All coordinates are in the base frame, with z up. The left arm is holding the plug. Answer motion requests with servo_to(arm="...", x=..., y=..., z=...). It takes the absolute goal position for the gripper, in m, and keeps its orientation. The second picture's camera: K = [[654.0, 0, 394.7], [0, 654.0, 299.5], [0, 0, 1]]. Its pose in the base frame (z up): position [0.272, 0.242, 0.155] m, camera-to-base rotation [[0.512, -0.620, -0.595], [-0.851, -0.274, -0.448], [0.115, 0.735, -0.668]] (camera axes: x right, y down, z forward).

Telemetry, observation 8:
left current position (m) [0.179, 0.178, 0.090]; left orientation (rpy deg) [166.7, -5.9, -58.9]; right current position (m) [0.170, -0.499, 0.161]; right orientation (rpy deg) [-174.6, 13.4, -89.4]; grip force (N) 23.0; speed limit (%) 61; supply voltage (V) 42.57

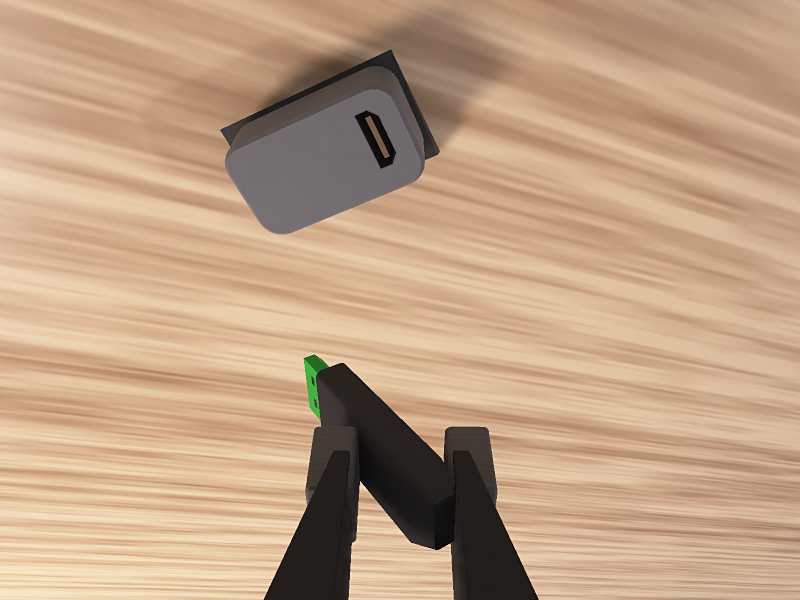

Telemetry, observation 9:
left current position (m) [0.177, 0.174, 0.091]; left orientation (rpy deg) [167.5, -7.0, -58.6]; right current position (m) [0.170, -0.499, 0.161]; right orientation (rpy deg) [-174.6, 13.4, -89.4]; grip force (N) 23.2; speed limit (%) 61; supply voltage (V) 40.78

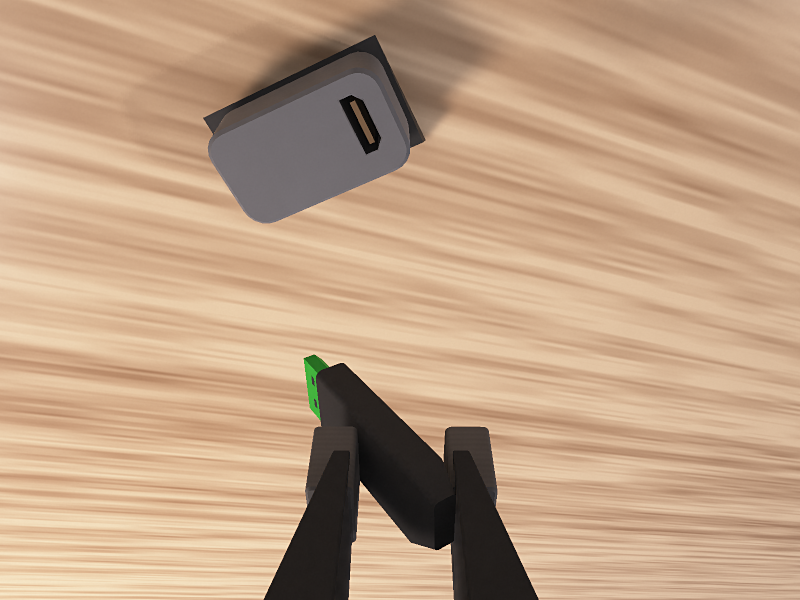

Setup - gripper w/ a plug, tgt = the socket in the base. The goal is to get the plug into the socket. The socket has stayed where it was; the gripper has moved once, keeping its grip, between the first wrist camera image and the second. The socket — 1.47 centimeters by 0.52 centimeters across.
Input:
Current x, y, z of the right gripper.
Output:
[0.170, -0.499, 0.161]

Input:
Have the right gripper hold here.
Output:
servo_to(arm="right", x=0.170, y=-0.499, z=0.161)
